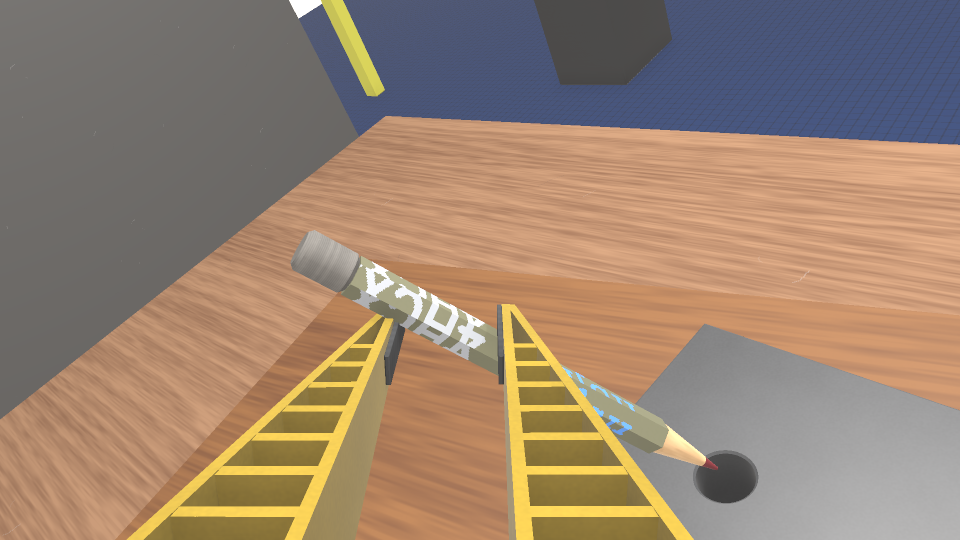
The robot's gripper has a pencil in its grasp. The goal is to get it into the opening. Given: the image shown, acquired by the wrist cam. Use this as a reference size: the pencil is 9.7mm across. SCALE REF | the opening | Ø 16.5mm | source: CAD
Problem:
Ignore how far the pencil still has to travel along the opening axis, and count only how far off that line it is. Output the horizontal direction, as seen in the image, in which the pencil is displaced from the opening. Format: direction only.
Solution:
left
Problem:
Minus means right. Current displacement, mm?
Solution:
1.7 mm
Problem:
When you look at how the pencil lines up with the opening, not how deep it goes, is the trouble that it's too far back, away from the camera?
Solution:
No
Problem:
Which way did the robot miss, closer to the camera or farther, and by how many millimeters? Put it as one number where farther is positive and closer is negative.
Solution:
-4.9 mm
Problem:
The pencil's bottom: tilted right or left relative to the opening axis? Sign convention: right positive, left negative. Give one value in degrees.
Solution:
34.8
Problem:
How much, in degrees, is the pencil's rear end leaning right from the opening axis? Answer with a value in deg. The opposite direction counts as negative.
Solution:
-34.8
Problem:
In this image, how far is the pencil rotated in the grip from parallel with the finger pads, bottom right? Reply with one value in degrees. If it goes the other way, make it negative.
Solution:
54.4
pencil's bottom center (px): (716, 468)
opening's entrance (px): (725, 476)
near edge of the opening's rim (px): (731, 501)
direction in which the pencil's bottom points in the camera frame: [0.82, 0.47, 0.33]
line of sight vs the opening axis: 35.1 deg
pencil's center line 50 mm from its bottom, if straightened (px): (682, 339)
